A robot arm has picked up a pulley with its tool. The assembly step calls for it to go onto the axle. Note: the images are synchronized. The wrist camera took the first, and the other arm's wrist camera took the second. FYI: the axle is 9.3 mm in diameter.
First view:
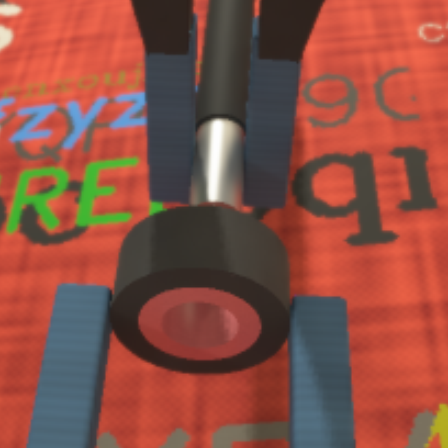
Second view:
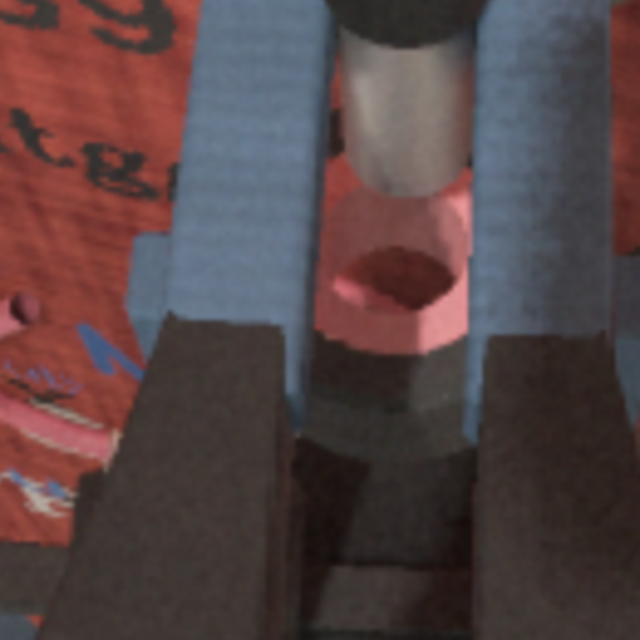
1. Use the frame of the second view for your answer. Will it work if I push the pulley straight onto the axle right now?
No. Move the pulley 1.3 mm to the right and 2.9 mm away from the viewer. Then guide it straight on.
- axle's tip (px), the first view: x=214, y=220
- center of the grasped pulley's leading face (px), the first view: x=204, y=260
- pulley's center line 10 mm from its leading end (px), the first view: x=200, y=311
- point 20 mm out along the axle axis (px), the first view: x=208, y=315
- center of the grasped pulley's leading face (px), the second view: x=393, y=245
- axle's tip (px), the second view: x=408, y=140
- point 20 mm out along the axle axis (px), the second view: x=410, y=256
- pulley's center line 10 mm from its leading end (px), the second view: x=395, y=297
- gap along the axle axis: 11.6 mm
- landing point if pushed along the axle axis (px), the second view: x=391, y=176
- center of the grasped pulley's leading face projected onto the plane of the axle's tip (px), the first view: x=208, y=207

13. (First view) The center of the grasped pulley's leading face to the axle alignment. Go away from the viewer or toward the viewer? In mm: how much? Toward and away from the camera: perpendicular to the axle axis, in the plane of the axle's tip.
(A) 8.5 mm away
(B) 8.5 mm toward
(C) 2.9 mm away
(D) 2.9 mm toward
C

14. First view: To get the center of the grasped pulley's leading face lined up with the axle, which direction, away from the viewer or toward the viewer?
away
